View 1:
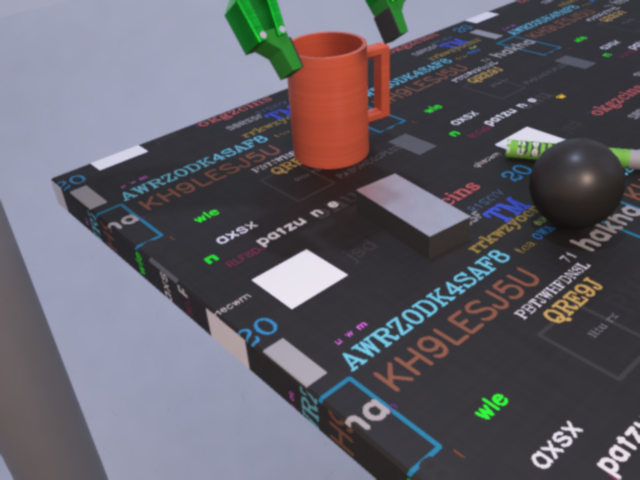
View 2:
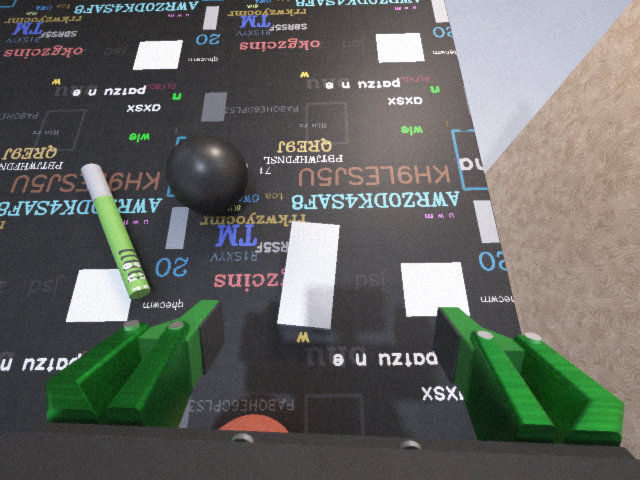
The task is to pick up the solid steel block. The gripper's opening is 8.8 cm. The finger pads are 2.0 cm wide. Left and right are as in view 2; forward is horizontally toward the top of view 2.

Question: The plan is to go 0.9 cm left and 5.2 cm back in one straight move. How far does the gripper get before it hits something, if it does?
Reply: All the way
